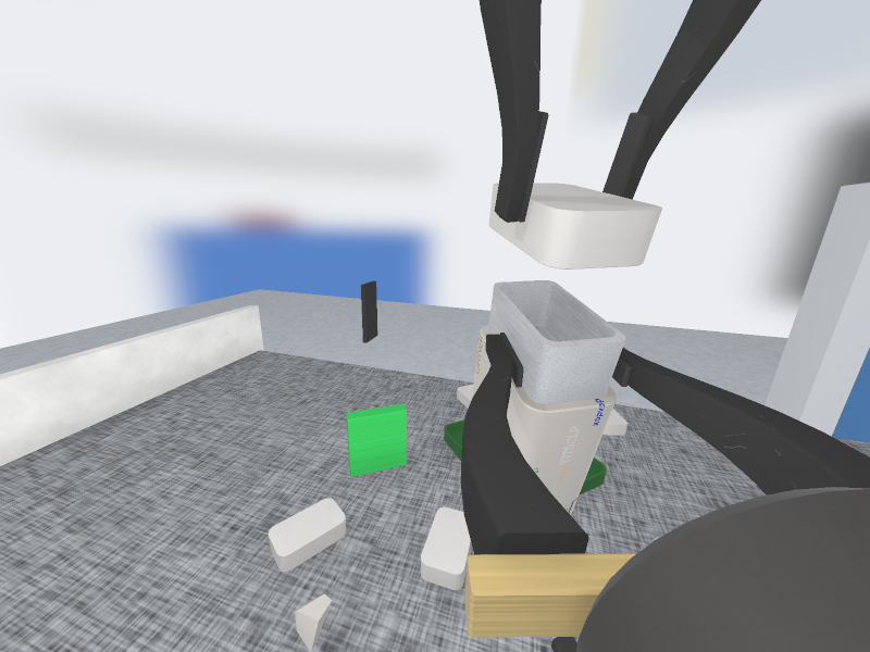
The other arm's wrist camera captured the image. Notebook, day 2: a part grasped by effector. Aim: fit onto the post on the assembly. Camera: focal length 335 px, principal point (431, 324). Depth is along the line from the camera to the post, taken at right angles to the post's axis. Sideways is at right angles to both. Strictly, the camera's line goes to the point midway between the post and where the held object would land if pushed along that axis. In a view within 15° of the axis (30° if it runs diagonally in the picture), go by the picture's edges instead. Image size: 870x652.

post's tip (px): (550, 307)
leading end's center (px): (554, 240)
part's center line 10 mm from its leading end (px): (559, 214)
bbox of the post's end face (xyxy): [490, 279, 632, 348]
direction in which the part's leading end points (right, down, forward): [-0.03, 0.87, 0.49]
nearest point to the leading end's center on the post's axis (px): (563, 248)
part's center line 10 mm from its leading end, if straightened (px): (559, 214)
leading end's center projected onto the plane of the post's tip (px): (542, 297)
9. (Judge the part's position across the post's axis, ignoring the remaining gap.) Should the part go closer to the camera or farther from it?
Closer
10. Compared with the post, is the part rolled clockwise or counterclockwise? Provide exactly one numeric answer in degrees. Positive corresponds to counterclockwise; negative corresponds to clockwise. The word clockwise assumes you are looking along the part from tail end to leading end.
0
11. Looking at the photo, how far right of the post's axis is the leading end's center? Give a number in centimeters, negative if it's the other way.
-0.39
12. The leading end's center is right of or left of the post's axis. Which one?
left
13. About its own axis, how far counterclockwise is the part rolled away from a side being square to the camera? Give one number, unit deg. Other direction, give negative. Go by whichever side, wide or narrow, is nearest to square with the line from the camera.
32
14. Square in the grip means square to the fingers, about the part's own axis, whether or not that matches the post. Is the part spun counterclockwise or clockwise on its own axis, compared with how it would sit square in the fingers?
clockwise
